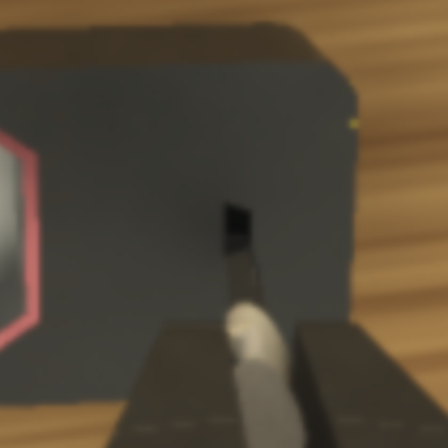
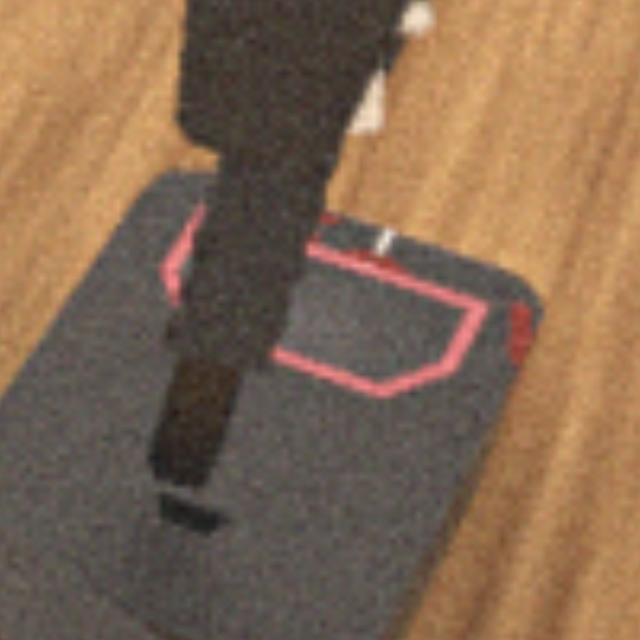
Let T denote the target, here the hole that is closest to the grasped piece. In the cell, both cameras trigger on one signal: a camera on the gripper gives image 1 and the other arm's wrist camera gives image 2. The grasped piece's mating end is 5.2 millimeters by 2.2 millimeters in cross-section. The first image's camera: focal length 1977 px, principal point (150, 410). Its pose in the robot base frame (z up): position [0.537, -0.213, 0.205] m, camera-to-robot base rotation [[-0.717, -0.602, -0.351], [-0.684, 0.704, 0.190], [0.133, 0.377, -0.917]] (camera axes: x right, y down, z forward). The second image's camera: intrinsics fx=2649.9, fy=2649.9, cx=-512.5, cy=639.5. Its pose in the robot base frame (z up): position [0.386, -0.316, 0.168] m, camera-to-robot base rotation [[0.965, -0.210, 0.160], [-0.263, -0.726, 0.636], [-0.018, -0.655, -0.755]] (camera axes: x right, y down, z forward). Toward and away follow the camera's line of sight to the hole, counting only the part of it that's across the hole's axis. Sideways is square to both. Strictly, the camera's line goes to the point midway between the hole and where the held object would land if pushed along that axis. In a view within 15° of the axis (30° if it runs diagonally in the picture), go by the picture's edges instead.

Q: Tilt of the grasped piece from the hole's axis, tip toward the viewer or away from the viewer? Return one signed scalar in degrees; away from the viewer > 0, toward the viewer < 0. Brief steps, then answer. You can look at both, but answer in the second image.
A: Tip at (178, 477)
20 mm back along its center line: (245, 259)
If it were straight, that would be at (229, 278)
The difference has a component of 23.5 px away from the viewer
At about 9.2 px/mm, that's 23.5 / 9.2 = 2.6 mm
Its back end leans asin(2.6 / 20) = 7° that way, so its tip points toward the viewer
Answer: -7
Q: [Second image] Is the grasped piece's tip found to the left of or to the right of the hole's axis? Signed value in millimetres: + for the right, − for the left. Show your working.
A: Tip at (178, 477), hole at (188, 515)
Gap along the axis ≈ 3.3 mm
Pushed straight in, it lands at (170, 507)
Its miss has a component of 19.4 px to the left
Scale that way ≈ 13.38 px/mm
Offset = 19.4 / 13.38 = 1.4 mm
Answer: -1.4
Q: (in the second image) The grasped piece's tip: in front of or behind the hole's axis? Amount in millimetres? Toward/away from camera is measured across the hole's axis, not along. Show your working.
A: The second image: tip at (178, 477), hole at (188, 515)
The first image: tip at (242, 254), hole at (237, 230)
Let g be the gap along the axis, d the offset away from the second image's camera, and s the offset to the right in the second image
s ≈ -1.5 mm
In the second image it looks 2.6 mm out along the axis: 0.71 g + 0.7 d = 2.6
In the first image it looks -0.8 mm across the axis (right is positive): -0.95 d + 0.32 s = -0.8
Solving: g = 3.3 mm, d = 0.3 mm
Answer: 0.3 mm behind
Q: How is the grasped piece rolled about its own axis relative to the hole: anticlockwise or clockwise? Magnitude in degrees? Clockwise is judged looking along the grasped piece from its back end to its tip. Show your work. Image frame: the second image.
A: Across its tip, its midline runs from (145, 471) to (211, 484)
Matched to the hole, that would run from (147, 465) to (209, 489)
So it's rolled about 17° anticlockwise
Answer: 17° anticlockwise
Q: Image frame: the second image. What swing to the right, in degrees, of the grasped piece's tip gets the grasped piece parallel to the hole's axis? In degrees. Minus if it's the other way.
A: 2
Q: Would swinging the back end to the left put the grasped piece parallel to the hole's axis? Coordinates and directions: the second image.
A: yes
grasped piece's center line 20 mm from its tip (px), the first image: (252, 320)
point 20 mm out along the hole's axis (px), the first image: (275, 295)
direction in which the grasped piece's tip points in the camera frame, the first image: [0.00, -0.37, 0.93]
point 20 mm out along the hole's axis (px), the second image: (240, 320)
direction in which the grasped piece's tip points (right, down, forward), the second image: [-0.06, 0.73, 0.68]
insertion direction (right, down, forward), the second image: [0.02, 0.66, 0.76]
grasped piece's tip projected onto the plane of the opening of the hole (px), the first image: (236, 244)
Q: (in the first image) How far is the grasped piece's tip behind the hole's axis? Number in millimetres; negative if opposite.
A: 1.3
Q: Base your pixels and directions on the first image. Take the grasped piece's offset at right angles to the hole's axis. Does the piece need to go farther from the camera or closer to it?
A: Closer to the camera, by 1.3 mm.
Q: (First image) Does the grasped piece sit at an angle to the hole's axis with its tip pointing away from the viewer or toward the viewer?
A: away
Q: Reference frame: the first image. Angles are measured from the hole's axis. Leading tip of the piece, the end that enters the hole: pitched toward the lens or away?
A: Away
